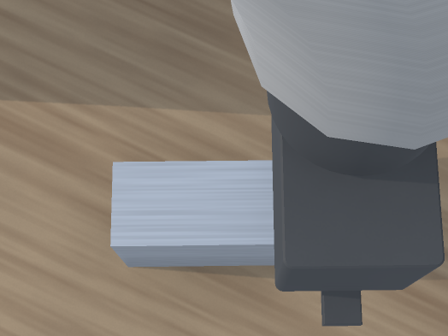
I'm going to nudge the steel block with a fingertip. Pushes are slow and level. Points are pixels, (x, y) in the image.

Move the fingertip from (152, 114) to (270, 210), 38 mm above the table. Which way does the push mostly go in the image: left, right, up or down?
right

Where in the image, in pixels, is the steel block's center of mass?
(201, 216)

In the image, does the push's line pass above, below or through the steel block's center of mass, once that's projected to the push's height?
Above it

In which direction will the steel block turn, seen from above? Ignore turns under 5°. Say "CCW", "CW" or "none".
CW
